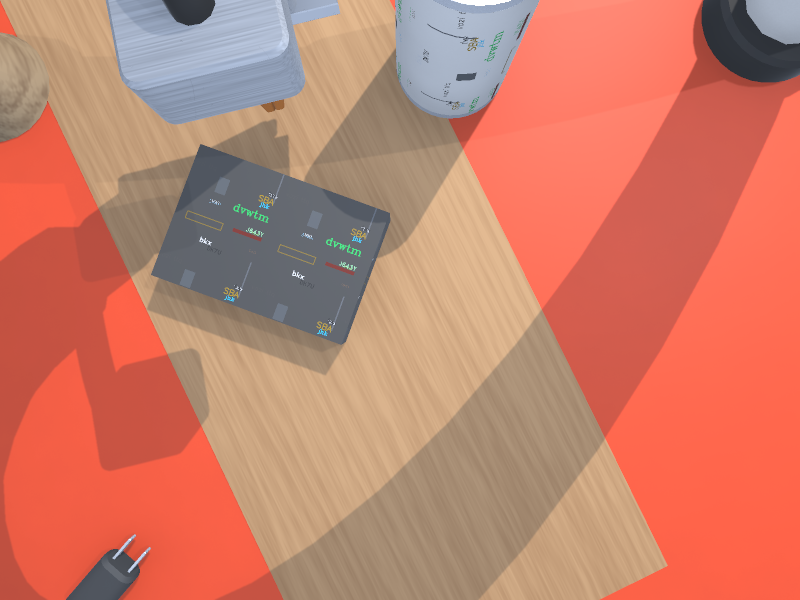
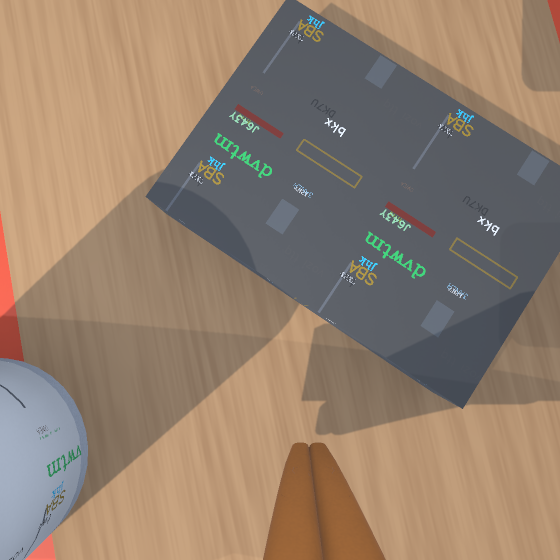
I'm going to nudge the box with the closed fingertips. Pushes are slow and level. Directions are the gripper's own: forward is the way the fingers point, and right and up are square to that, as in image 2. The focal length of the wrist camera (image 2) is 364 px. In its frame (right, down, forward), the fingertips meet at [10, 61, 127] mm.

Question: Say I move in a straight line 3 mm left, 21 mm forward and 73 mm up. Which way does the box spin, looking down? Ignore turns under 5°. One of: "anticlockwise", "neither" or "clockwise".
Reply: clockwise

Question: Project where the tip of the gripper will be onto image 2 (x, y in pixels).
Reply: [298, 239]

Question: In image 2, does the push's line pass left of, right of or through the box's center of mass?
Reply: Left of it

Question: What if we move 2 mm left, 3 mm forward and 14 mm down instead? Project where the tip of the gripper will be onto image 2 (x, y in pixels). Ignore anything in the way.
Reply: [303, 480]
